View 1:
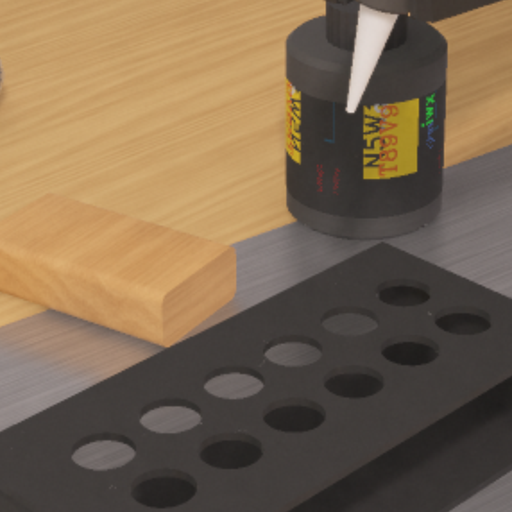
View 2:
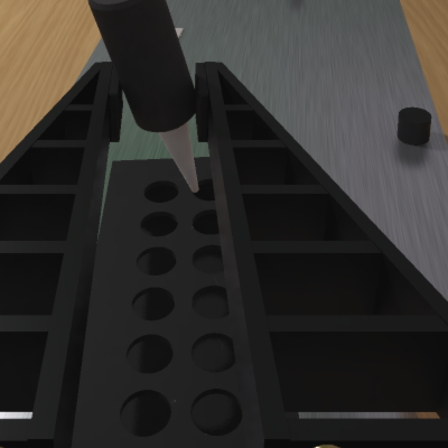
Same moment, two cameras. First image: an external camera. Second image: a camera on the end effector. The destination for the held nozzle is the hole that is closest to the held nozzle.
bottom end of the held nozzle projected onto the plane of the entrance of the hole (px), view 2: (207, 343)
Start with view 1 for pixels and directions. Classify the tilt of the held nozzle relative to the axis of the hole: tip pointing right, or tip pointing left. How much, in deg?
left, 14°
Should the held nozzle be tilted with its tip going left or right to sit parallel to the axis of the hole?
right
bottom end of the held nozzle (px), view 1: (350, 110)
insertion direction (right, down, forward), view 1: [0.00, 0.89, 0.46]
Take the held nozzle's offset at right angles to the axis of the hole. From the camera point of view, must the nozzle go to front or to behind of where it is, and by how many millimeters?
To behind, 3.9 mm
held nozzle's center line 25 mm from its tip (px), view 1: (378, 13)
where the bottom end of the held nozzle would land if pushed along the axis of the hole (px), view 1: (347, 328)
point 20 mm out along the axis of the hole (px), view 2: (211, 303)
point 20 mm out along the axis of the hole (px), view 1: (350, 249)
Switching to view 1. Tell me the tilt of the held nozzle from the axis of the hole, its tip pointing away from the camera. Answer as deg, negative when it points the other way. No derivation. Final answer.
1
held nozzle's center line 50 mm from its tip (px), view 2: (142, 44)
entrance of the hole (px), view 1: (349, 320)
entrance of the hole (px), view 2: (214, 352)
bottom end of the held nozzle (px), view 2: (195, 189)
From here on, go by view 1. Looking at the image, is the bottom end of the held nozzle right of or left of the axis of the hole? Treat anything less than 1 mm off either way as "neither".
neither
